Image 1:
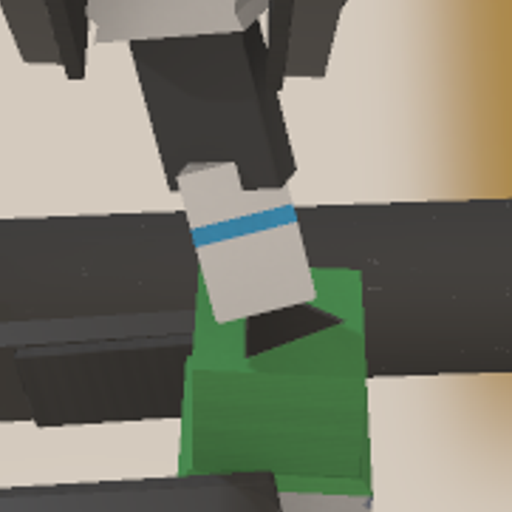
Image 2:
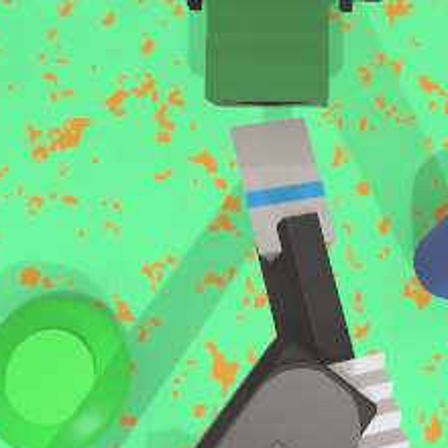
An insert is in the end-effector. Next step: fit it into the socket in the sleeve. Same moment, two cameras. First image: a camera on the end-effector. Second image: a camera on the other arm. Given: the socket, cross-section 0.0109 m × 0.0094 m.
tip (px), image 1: x=263, y=298
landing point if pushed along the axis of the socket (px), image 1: x=263, y=324
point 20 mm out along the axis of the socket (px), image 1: x=285, y=163
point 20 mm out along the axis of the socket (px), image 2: x=267, y=263
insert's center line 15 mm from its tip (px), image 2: x=289, y=245
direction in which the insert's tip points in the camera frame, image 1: [0.26, 0.93, 0.26]
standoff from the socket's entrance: 0.35 cm
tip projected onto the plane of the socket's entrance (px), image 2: x=261, y=102
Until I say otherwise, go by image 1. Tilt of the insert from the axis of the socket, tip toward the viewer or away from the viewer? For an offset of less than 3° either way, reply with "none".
toward
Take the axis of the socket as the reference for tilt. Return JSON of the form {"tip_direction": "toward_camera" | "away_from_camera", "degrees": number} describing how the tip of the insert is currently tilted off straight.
{"tip_direction": "toward_camera", "degrees": 15}
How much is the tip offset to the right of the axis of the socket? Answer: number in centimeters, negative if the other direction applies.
-0.16
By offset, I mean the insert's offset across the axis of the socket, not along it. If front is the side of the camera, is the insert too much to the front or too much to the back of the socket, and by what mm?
Too much to the front, 1.0 mm.
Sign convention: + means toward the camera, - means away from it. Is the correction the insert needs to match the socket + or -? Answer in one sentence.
The correction is -.
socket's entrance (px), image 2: x=269, y=103
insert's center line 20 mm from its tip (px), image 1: x=215, y=115
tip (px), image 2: x=260, y=130
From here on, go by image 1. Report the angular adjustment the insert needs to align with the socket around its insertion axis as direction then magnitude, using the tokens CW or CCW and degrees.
CCW 21
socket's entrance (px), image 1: x=279, y=318
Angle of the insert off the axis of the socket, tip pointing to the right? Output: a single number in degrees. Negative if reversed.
15
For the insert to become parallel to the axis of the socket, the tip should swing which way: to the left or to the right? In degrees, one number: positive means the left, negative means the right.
15
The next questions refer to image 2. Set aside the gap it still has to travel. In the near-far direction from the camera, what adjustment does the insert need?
Move it farther from the camera.
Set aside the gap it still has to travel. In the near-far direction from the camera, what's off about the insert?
It's too near the camera.
